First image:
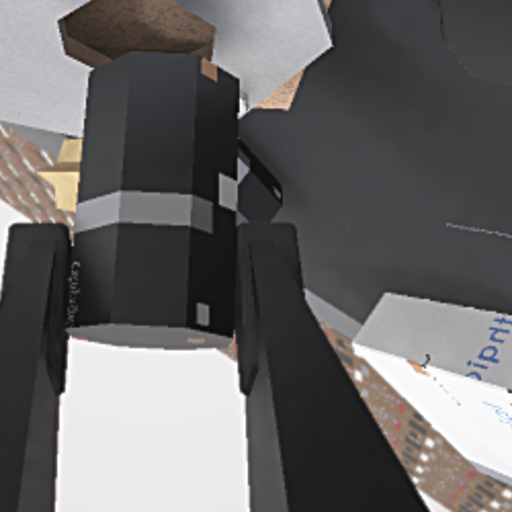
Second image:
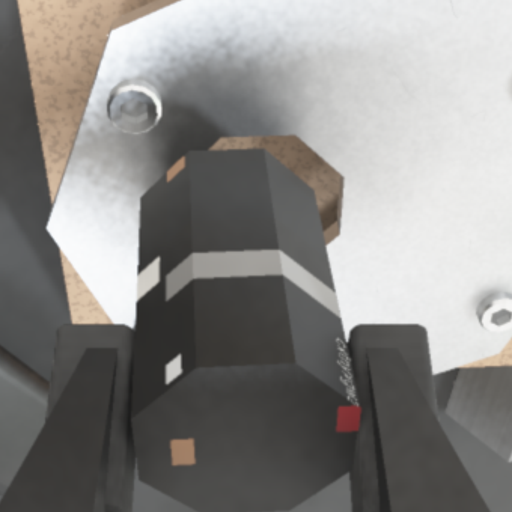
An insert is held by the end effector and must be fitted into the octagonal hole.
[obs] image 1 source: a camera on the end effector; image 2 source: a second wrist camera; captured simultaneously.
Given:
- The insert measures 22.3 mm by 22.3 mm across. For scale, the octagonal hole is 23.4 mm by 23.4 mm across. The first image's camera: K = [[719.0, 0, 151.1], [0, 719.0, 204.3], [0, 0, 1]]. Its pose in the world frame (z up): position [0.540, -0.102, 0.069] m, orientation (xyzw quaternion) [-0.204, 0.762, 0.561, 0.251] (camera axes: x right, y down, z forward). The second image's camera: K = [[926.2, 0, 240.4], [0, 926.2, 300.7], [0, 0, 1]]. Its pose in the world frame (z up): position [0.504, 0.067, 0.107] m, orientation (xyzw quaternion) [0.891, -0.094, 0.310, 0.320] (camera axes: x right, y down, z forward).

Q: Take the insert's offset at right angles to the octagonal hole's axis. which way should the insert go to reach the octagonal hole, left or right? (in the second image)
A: right
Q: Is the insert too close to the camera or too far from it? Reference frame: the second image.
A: Too close
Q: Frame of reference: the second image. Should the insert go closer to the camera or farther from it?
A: Farther
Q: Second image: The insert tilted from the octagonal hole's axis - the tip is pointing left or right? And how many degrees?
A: 0 degrees
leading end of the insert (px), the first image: (163, 90)
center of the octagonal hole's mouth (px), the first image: (137, 41)
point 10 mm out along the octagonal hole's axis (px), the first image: (132, 100)
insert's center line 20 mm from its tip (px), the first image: (156, 214)
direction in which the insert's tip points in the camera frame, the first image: [0.06, -0.95, 0.31]
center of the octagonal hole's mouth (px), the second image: (258, 210)
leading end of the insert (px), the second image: (228, 223)
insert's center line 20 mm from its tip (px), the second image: (236, 325)
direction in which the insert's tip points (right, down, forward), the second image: [-0.06, -0.65, 0.76]
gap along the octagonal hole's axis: 6.6 mm
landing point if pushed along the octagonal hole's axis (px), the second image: (225, 194)
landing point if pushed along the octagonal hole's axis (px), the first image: (166, 52)
